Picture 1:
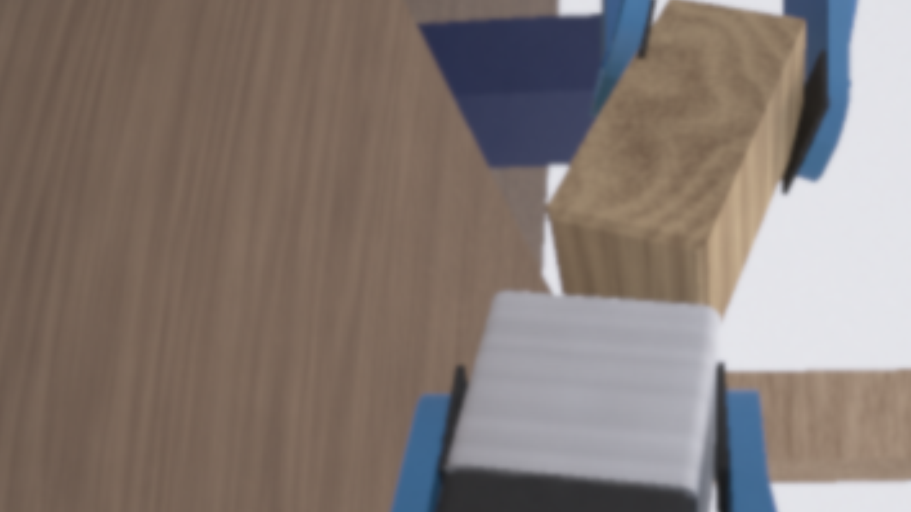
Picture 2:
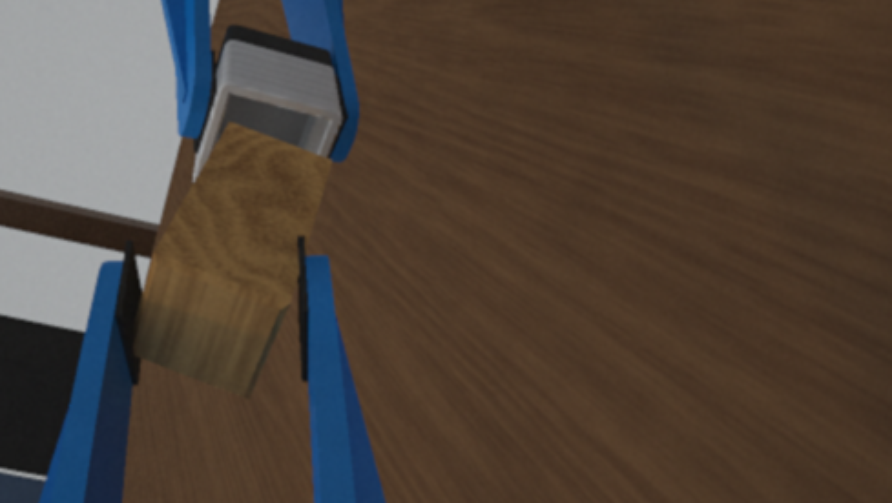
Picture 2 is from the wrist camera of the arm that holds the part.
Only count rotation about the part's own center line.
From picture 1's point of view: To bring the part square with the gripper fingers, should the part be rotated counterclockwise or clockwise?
Clockwise
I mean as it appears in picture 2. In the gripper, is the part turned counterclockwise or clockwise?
Clockwise
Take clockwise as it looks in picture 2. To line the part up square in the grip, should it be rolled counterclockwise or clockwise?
Counterclockwise
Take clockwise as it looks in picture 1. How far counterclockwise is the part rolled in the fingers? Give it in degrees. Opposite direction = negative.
19
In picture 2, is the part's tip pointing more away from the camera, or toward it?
Away
